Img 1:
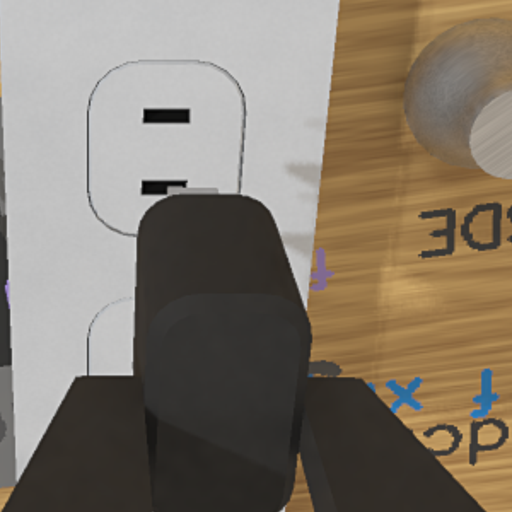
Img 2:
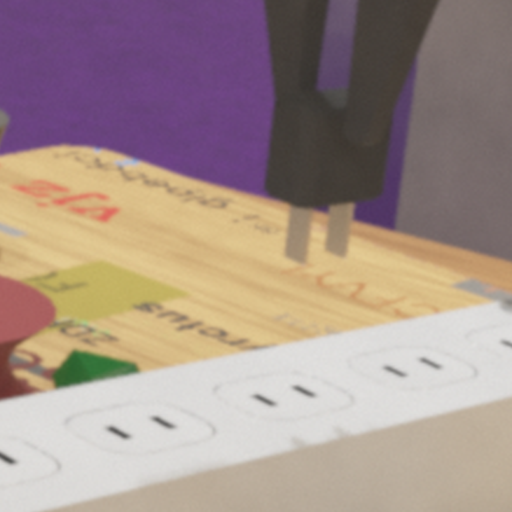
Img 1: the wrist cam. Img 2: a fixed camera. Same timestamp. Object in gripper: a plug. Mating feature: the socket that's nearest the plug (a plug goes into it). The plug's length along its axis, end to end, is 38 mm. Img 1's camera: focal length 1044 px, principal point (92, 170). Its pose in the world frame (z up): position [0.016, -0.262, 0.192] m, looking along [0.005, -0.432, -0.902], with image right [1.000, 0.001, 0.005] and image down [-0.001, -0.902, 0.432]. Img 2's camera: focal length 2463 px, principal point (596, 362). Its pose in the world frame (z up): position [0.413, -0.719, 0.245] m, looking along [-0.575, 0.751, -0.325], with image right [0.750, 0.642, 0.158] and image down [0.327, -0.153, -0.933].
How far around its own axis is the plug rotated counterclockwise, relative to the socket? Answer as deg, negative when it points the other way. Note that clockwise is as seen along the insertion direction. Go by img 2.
-0.6

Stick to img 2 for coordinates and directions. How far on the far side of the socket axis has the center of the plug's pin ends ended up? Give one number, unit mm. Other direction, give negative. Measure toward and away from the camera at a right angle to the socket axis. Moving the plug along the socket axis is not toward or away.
+2.1

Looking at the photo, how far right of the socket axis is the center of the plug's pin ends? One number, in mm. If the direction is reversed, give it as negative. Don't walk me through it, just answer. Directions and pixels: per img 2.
+3.1

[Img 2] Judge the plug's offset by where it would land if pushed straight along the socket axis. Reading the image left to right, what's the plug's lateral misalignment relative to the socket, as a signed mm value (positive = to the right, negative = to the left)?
+3.1 mm
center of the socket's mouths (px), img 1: (165, 152)
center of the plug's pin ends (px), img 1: (189, 234)
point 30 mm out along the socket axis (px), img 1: (180, 244)
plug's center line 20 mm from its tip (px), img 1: (205, 320)
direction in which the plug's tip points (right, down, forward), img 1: [-0.01, -0.43, 0.90]
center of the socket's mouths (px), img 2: (284, 395)
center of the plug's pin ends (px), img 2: (315, 258)
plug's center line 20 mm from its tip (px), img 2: (325, 175)
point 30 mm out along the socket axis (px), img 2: (299, 275)
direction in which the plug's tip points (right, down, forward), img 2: [-0.16, 0.93, 0.32]
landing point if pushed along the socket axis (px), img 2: (297, 394)
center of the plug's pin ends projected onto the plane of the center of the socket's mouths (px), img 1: (170, 131)
